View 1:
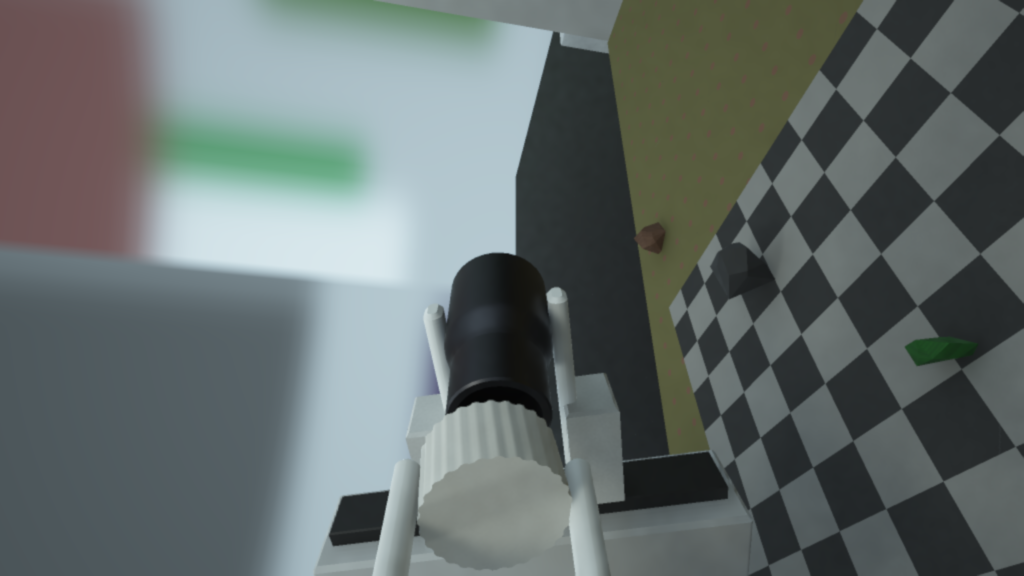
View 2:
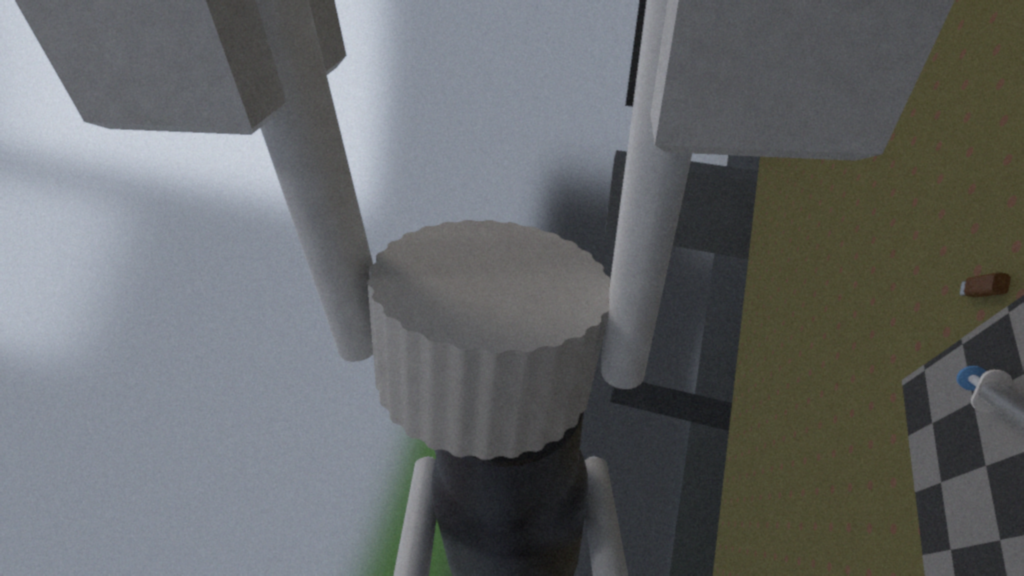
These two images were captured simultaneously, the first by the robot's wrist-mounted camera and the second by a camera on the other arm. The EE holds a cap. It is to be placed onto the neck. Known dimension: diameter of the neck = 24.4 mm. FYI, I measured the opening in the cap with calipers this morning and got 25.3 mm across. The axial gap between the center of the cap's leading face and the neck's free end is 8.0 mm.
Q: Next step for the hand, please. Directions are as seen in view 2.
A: Tilt the cap's tail end 7.2° to the left and 6.8° nearer to the camera, pivoting on its leading end. Move the cap 2.7 mm to the right and 2.4 mm further from the camera. Then guide it straight on.
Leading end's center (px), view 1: [489, 456]
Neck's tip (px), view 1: [499, 418]
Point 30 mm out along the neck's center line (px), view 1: [499, 545]
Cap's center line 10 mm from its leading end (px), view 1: [493, 491]
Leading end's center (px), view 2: [484, 372]
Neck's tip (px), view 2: [504, 393]
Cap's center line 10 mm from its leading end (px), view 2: [489, 314]
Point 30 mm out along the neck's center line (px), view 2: [495, 229]
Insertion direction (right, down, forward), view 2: [0.03, 0.75, 0.66]
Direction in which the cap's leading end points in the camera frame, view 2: [-0.09, 0.82, 0.56]
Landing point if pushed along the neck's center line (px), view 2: [487, 407]
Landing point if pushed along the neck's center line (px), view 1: [489, 427]
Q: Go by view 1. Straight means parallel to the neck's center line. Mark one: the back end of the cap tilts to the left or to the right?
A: right
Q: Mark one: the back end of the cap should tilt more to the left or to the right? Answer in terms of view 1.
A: left
